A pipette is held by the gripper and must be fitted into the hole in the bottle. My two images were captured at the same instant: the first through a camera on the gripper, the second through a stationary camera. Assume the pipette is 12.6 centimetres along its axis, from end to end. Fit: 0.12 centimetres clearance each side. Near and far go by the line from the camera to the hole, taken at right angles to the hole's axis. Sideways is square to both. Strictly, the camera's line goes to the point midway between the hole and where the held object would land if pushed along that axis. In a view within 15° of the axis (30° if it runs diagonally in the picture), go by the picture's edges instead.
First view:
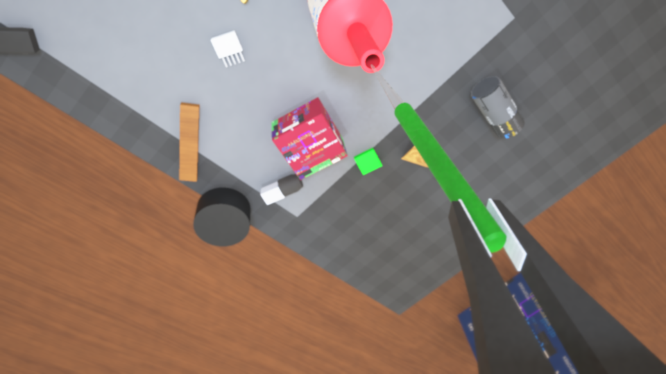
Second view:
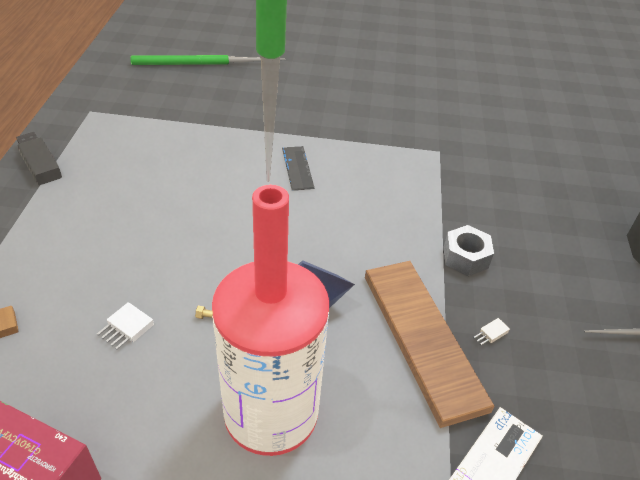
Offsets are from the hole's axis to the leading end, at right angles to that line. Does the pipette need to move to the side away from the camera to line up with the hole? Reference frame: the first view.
Yes
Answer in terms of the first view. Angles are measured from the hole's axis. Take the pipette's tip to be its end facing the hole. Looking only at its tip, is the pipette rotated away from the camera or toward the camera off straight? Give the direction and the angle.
Toward the camera, 4°
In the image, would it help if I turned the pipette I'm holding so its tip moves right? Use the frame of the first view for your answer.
Yes
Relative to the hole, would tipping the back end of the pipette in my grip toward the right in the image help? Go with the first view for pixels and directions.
No
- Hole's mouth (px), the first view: (372, 61)
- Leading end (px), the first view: (371, 65)
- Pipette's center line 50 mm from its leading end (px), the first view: (404, 113)
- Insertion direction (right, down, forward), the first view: [-0.12, -0.57, 0.81]
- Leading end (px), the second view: (268, 180)
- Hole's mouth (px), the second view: (270, 195)
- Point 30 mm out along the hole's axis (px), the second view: (270, 117)
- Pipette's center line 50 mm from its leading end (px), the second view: (270, 42)
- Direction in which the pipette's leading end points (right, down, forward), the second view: [-0.08, 0.64, 0.77]
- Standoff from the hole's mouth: 5.3 mm
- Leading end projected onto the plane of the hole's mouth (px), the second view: (268, 193)
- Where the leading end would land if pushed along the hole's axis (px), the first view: (369, 61)
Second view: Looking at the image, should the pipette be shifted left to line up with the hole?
No
